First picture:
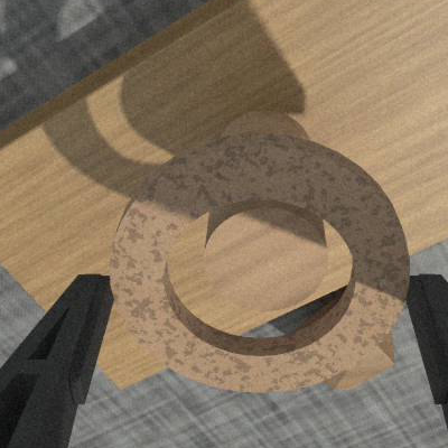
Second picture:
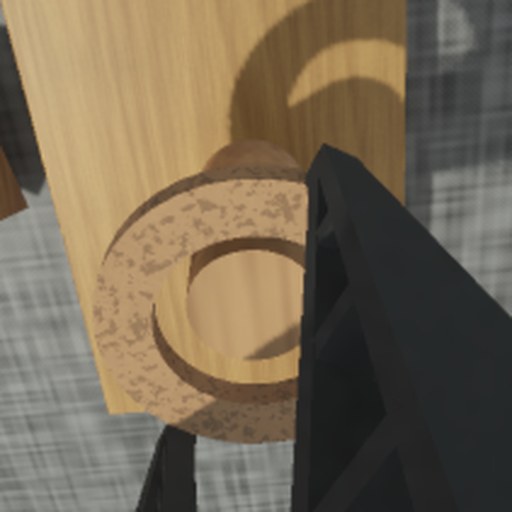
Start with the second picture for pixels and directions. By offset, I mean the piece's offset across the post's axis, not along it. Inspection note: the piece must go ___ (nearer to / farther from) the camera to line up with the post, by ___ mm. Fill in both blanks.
Farther from, 1 mm
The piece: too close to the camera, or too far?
Too close
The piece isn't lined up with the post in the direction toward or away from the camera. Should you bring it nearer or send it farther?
Farther
